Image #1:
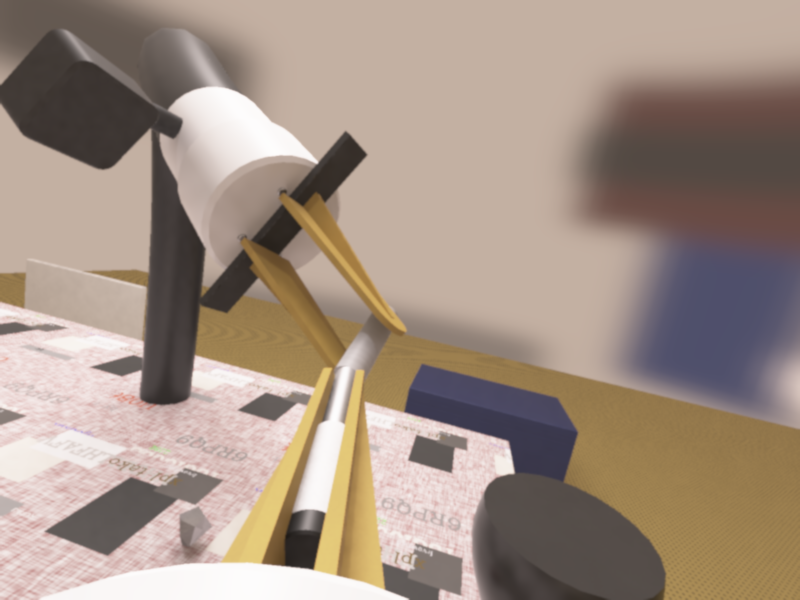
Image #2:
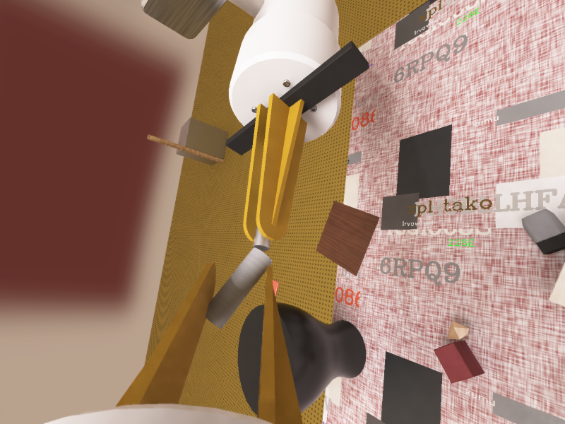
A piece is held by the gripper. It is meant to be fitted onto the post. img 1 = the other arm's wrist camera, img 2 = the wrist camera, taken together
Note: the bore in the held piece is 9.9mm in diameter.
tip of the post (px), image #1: [346, 376]
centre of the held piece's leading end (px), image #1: [348, 377]
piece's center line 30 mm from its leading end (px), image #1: [375, 331]
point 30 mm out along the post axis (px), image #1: [353, 345]
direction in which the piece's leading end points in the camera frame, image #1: [-0.34, 0.60, -0.72]
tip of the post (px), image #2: [261, 248]
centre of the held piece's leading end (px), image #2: [262, 254]
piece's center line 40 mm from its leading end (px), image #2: [215, 315]
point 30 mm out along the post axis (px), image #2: [252, 302]
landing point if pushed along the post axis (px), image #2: [263, 249]
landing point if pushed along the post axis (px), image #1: [347, 381]
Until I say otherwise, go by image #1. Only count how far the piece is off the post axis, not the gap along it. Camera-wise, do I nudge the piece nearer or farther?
nearer
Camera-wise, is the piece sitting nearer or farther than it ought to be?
farther
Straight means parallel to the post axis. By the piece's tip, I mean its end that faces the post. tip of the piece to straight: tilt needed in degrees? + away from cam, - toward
-24.6°
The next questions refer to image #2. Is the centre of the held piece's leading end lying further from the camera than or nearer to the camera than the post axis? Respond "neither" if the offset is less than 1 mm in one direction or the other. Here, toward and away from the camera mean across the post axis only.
further
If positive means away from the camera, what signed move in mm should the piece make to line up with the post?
-1.6 mm
